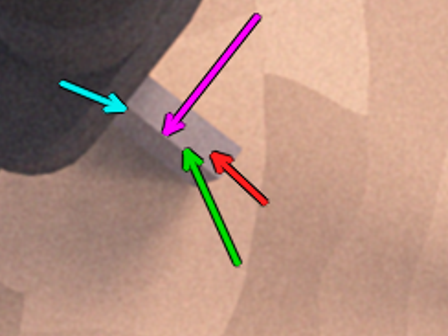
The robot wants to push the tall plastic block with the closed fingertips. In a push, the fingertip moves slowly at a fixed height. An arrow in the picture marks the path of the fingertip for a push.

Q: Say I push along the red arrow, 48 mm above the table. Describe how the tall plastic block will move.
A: It slides along with almost no turn.
